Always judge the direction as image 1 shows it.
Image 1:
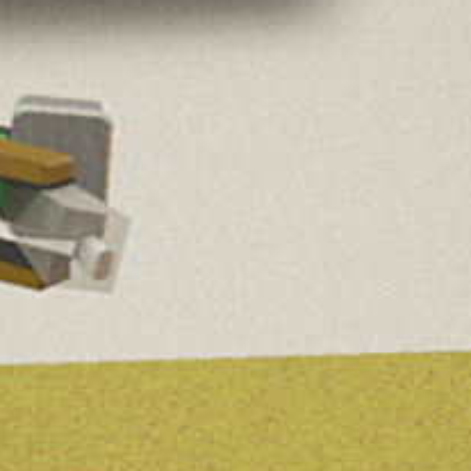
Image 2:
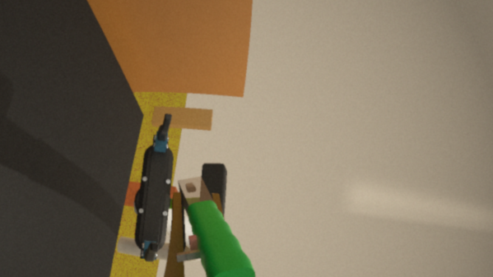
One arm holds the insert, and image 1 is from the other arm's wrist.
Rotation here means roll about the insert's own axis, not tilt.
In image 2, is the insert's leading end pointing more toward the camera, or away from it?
away
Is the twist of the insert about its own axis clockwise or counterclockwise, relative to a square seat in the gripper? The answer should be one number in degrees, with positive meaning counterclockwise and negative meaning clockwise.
-13
